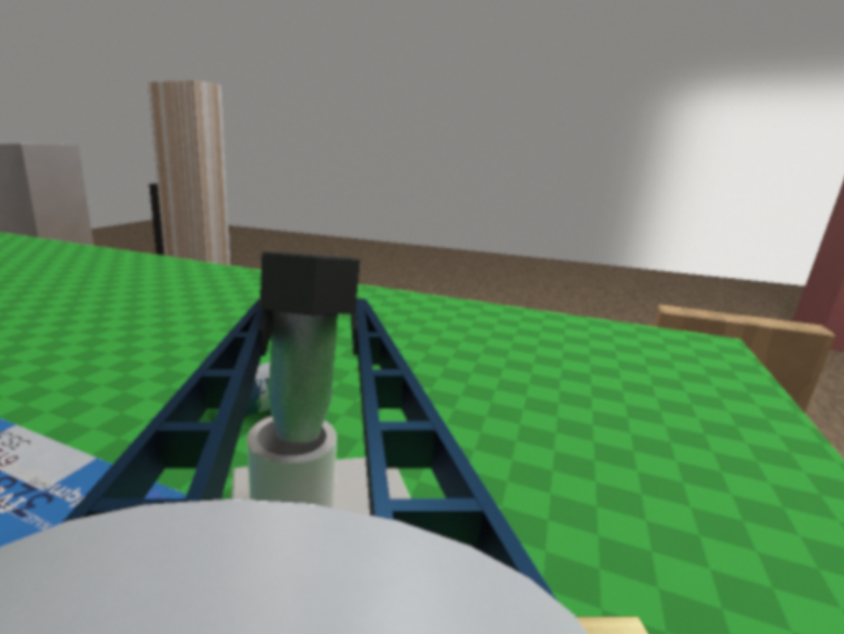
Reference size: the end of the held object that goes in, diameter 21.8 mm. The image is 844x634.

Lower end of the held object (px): (297, 434)
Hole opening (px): (292, 435)
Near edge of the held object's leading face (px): (297, 442)
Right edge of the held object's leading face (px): (318, 435)
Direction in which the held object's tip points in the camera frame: [-0.07, 0.99, 0.15]
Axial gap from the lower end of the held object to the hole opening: 2.6 mm
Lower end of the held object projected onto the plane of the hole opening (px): (297, 440)
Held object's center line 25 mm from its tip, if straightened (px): (297, 368)
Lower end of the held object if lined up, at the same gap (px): (292, 429)
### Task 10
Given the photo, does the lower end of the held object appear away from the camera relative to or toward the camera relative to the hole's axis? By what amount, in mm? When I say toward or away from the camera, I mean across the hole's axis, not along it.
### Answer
Toward, 3.5 mm
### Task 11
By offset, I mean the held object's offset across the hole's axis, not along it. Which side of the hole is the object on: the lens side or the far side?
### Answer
the lens side
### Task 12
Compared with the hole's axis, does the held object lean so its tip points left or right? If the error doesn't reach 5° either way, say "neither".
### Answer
neither
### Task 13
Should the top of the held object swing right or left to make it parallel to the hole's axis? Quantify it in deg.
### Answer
Left, 3.9°
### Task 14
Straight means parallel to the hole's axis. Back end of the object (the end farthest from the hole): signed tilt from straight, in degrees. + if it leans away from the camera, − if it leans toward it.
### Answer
10.7°
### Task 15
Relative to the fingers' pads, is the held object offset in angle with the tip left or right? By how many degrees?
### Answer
Left, 4.3°
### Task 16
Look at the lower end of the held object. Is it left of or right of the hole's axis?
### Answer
Right
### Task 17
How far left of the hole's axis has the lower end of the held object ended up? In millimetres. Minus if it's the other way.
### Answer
-1.9
